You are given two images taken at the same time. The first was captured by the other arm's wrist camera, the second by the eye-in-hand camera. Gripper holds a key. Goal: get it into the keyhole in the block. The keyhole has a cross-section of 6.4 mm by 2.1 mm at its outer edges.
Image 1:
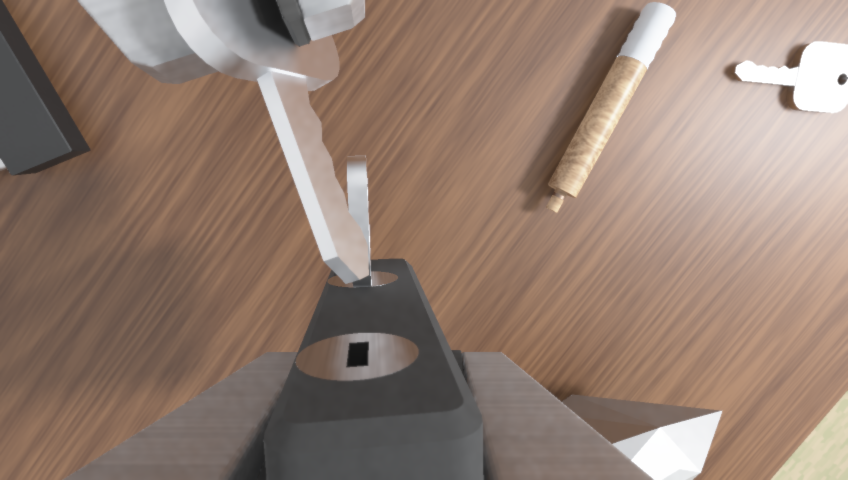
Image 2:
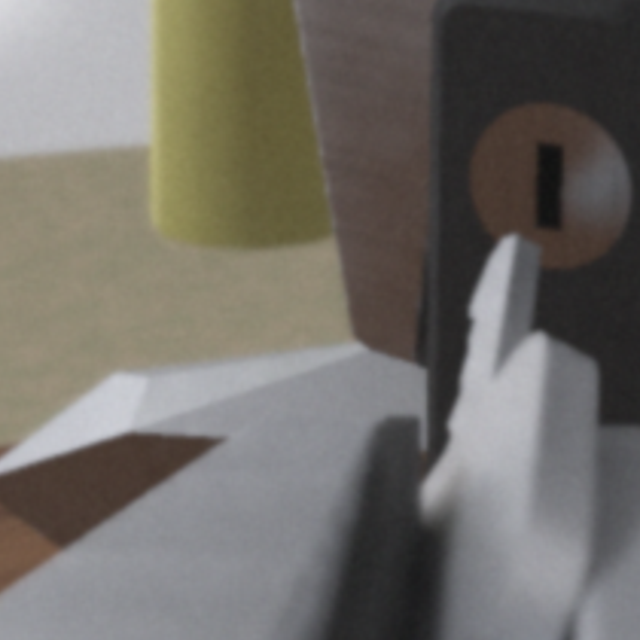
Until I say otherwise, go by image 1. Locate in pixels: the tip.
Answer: (357, 279)

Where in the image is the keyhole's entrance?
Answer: (358, 354)

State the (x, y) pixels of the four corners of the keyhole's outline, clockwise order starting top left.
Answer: (349, 343), (368, 341), (368, 366), (346, 368)

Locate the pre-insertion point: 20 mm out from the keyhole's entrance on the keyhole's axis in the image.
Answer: (348, 151)

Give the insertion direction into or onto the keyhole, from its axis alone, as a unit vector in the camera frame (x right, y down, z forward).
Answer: [0.03, 0.99, 0.14]

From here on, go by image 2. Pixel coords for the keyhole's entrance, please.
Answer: (549, 186)

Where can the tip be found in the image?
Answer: (508, 255)

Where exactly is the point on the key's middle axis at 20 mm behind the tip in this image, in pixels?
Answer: (477, 436)

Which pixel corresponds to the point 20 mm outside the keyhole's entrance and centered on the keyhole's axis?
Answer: (427, 287)

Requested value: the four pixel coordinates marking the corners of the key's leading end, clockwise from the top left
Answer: (503, 238), (527, 251), (513, 271), (489, 259)

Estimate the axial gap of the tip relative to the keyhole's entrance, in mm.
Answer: 7.0

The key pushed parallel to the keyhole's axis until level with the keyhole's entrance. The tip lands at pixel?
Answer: (545, 222)

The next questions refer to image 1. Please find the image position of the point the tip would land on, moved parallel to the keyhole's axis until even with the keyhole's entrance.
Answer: (360, 344)

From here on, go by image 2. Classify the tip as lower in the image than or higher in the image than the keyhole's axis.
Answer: Lower

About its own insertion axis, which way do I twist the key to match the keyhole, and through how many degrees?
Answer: Counterclockwise, through 30 degrees.

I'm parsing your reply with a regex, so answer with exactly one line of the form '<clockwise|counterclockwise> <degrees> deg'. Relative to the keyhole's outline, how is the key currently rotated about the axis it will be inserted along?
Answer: clockwise 30 deg

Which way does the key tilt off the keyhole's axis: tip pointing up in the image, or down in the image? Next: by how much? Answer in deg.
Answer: 8 deg up

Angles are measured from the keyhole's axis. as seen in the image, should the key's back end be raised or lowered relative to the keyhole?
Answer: it should be raised.

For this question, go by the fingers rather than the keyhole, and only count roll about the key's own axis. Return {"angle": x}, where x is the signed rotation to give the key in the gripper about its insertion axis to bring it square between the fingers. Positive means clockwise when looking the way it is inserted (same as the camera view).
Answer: {"angle": -29}

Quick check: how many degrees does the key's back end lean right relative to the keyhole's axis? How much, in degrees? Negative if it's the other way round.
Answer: 17

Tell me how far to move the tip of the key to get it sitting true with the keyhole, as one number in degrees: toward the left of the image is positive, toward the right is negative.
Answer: -17°

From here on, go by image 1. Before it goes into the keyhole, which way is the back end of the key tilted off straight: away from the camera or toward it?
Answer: The back end is tilted 8° away from the camera.

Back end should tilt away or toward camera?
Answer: toward
